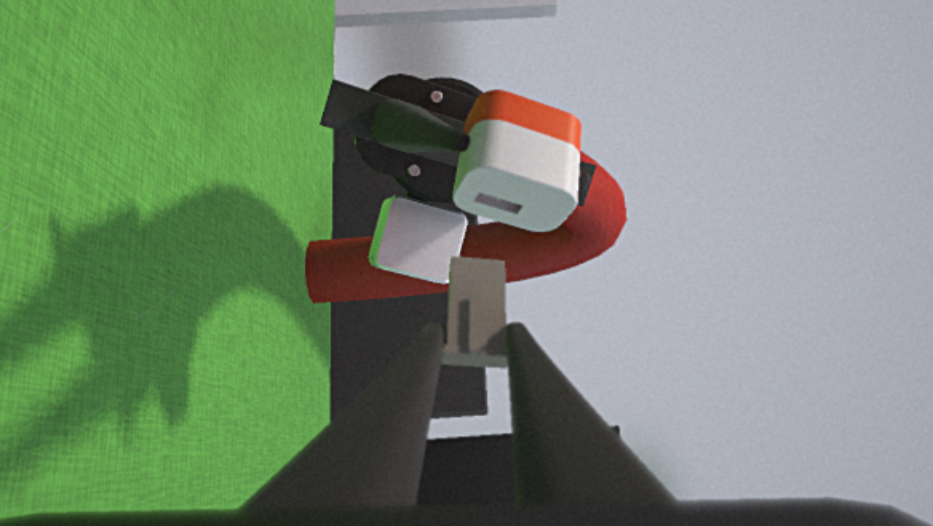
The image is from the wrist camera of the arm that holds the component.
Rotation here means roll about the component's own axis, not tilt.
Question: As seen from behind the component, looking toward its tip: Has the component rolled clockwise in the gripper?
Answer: yes
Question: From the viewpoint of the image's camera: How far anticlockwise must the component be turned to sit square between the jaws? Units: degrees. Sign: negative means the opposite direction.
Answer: 8
